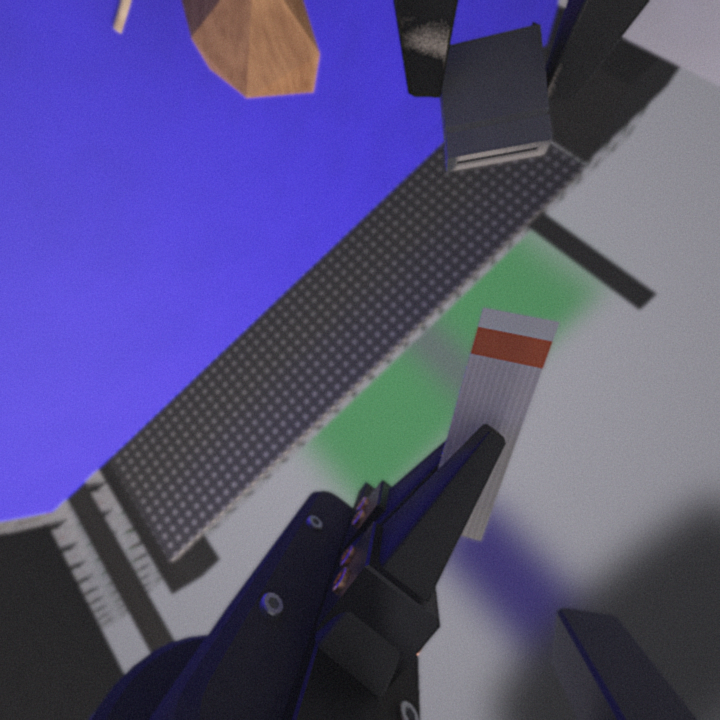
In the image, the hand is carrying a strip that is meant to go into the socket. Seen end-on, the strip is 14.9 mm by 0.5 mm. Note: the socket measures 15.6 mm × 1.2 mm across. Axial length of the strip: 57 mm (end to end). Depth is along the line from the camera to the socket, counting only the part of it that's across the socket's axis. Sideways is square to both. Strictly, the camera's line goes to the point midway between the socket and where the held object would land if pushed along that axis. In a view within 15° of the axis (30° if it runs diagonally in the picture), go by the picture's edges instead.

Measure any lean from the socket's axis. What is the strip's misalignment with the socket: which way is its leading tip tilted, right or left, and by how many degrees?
Right, 21 degrees

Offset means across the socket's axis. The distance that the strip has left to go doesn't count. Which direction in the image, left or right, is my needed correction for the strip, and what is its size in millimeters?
Left, 2 mm

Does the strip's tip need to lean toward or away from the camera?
It needs to lean away from the camera.

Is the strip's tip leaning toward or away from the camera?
It's leaning toward the camera.
